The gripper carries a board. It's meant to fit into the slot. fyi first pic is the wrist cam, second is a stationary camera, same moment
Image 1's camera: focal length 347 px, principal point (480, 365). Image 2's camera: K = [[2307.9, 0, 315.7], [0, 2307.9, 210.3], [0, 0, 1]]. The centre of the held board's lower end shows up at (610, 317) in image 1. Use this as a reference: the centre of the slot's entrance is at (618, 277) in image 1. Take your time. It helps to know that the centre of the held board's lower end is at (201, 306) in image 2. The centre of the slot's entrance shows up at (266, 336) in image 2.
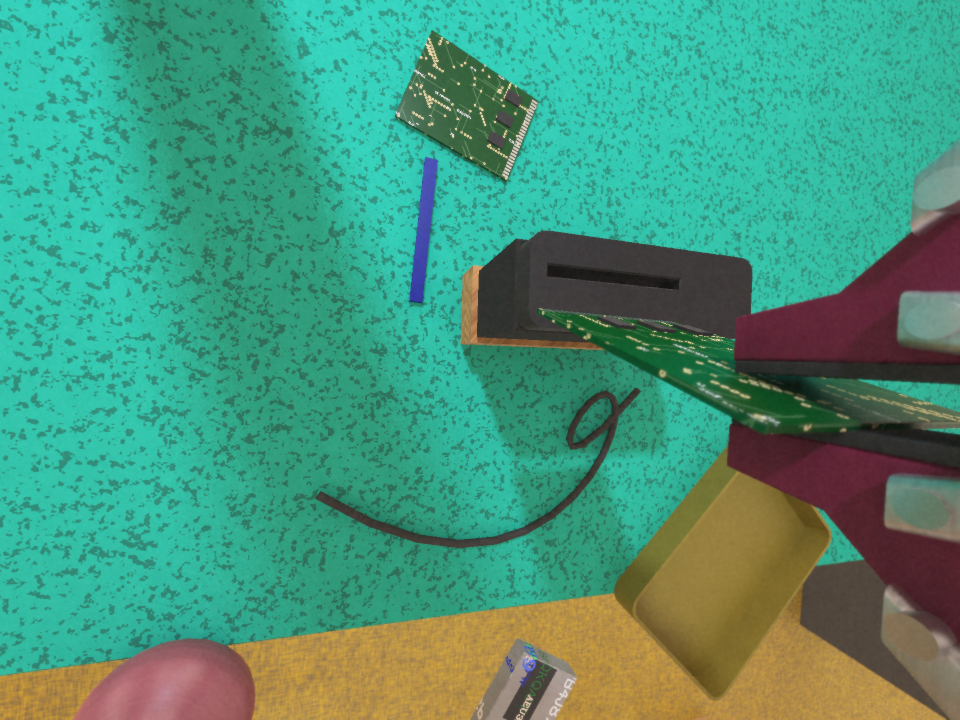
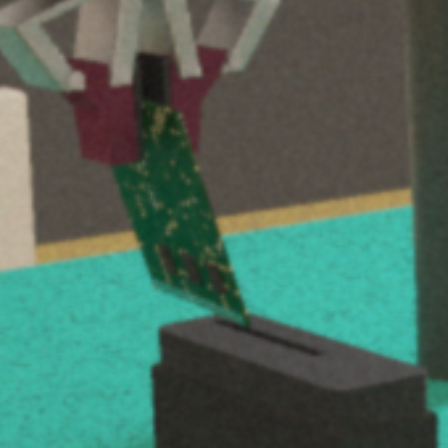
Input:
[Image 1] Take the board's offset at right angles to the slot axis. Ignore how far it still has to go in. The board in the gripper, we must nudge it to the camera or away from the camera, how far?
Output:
Away from the camera, 14.4 mm.

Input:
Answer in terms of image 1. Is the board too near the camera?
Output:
Yes

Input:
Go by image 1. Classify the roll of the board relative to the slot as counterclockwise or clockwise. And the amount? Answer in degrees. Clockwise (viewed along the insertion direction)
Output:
Clockwise, 1.3°

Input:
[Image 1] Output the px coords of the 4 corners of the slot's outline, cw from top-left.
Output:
(548, 264), (680, 279), (680, 289), (548, 275)

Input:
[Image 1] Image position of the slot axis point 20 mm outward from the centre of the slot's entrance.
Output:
(660, 264)

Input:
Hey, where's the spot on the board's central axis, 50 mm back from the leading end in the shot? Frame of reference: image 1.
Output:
(761, 376)

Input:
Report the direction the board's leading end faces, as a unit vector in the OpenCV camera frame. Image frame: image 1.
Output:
[-0.28, -0.36, 0.89]

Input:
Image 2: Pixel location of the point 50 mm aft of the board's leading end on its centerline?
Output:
(149, 158)

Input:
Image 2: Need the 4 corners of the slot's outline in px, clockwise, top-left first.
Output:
(211, 320), (221, 318), (325, 353), (315, 355)

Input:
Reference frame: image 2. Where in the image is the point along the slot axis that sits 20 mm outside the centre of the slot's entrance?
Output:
(264, 271)

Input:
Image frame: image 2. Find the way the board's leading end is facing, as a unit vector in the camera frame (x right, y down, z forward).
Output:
[0.28, 0.88, 0.39]

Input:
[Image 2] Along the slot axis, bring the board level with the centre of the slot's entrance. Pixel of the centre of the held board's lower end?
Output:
(202, 339)

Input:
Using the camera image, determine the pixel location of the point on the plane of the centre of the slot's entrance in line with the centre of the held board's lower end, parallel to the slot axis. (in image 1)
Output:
(592, 320)

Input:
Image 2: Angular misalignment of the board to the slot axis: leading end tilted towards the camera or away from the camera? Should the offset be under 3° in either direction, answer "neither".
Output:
Away

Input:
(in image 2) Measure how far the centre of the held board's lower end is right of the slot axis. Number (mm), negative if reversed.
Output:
-19.2

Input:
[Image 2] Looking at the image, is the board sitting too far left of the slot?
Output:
Yes

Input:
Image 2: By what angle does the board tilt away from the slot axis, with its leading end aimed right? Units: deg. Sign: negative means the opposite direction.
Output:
+15.1

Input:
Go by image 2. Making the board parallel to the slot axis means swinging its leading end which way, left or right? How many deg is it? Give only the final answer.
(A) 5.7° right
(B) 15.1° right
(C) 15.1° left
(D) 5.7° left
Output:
C
